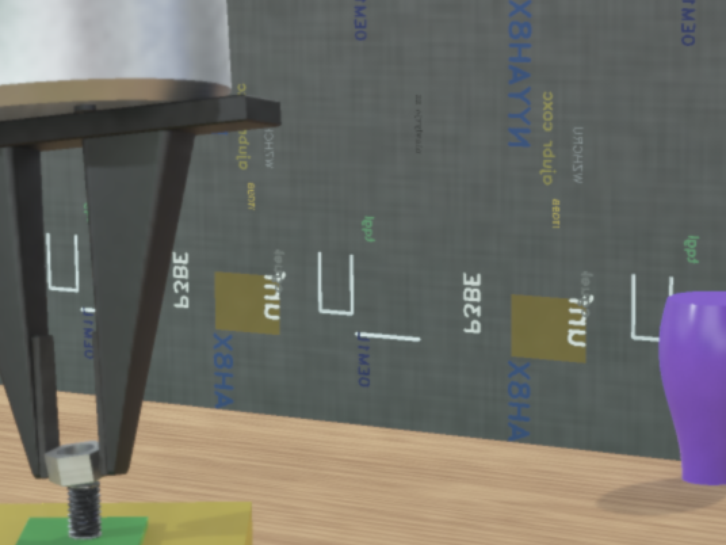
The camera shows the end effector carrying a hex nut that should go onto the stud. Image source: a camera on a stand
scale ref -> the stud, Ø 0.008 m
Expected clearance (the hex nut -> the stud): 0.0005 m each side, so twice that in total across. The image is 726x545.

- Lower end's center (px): (80, 477)
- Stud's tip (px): (83, 482)
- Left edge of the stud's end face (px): (66, 483)
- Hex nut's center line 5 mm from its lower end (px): (77, 457)
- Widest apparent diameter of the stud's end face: 33 px
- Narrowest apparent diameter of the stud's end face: 7 px
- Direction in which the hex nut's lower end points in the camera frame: [0.16, 0.96, 0.24]
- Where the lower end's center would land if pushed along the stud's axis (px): (80, 482)
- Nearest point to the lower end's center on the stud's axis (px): (83, 477)
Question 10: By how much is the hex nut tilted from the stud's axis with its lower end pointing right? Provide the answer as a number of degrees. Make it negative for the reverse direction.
8
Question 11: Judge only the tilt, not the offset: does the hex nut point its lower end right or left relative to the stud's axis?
Right
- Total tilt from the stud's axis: 8 deg
